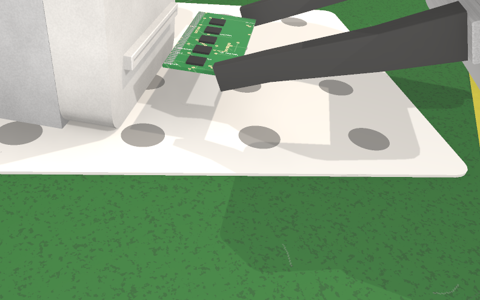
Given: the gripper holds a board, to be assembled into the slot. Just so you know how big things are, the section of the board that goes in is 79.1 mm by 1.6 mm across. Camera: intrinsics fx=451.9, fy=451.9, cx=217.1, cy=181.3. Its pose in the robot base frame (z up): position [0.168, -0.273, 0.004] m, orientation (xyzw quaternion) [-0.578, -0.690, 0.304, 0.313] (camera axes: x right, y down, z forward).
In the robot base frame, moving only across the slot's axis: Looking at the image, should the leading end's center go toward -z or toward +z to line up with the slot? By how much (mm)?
-z, 0.2 mm
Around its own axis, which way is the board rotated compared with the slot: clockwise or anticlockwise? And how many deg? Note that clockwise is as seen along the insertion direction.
0°
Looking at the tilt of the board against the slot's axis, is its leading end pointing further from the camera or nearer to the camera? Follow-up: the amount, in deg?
0°
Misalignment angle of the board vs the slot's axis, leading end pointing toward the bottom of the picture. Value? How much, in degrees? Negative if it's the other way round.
0
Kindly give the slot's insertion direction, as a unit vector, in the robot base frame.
[-0.04, -1.00, 0.00]
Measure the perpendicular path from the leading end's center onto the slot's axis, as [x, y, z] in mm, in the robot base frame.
[0.0, 0.0, -0.2]
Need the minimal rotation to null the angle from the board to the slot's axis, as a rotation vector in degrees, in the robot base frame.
[0, 0, 0]
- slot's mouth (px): (158, 32)
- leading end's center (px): (182, 35)
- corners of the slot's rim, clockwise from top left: (176, 8), (176, 12), (134, 63), (134, 58)
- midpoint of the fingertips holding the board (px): (232, 43)
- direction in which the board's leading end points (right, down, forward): [-0.98, -0.17, 0.09]
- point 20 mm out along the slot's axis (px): (195, 37)
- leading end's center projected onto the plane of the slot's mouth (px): (158, 32)
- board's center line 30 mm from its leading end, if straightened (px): (238, 44)
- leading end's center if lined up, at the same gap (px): (182, 36)
